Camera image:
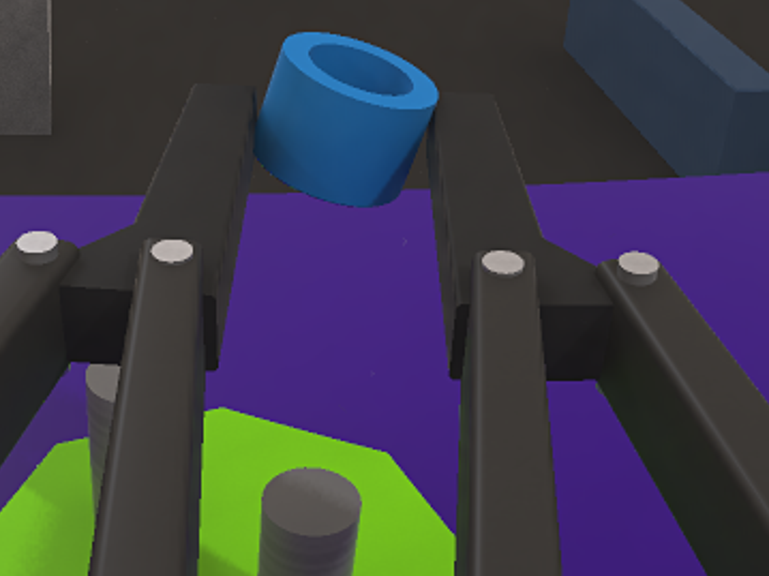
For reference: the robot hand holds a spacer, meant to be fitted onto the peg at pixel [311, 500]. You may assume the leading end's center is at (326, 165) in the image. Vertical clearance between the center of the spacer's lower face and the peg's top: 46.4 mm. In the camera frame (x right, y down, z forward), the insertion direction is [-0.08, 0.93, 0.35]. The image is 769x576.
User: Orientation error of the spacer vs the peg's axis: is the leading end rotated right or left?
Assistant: left

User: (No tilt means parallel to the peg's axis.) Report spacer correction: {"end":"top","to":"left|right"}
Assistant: {"end":"top","to":"left"}

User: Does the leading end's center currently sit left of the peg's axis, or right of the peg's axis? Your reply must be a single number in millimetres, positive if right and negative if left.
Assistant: -2

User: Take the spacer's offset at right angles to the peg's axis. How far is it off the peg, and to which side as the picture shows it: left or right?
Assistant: 2 mm to the left

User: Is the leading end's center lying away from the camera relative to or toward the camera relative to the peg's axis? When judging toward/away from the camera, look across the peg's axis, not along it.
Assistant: away

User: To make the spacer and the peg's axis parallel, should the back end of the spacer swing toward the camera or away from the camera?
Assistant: toward

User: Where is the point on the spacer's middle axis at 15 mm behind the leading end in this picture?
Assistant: (358, 76)

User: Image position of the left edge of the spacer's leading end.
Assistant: (250, 141)

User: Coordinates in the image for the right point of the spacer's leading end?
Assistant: (400, 188)

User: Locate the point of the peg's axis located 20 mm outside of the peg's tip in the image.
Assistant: (320, 403)

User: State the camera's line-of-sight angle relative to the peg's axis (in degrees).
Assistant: 45°

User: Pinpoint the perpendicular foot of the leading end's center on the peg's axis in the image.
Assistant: (334, 250)

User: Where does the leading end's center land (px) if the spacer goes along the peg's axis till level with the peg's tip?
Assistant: (306, 404)
